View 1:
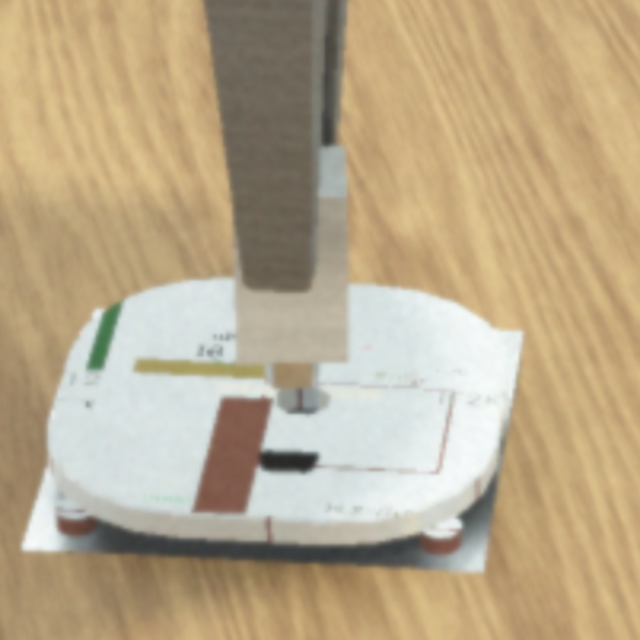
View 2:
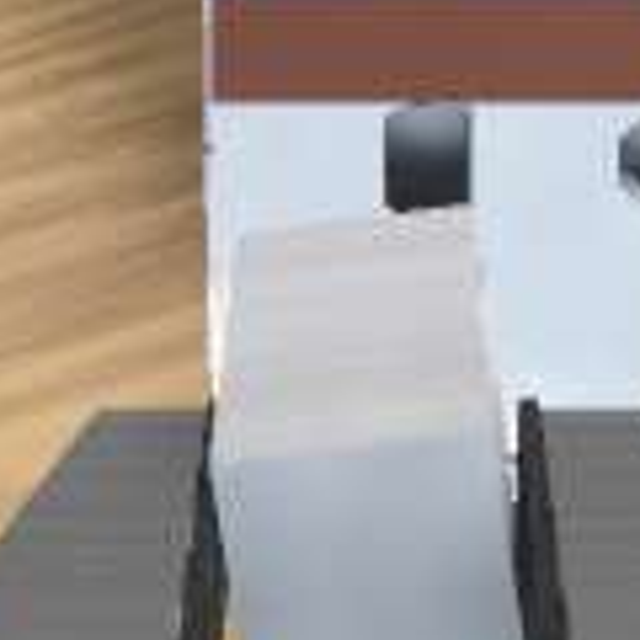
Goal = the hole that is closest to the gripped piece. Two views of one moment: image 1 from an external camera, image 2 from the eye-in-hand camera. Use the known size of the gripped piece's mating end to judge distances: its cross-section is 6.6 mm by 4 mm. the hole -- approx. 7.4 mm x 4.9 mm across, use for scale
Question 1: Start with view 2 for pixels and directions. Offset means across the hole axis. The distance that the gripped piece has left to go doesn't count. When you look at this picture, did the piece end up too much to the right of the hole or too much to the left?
left
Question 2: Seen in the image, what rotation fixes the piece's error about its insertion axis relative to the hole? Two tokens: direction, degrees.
clockwise 8
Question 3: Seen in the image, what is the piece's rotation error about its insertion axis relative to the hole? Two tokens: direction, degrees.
anticlockwise 8
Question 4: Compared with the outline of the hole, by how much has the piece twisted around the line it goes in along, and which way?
Anticlockwise, 8°.
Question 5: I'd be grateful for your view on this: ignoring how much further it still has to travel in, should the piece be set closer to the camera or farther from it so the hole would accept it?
closer
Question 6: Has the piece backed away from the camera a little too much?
Yes
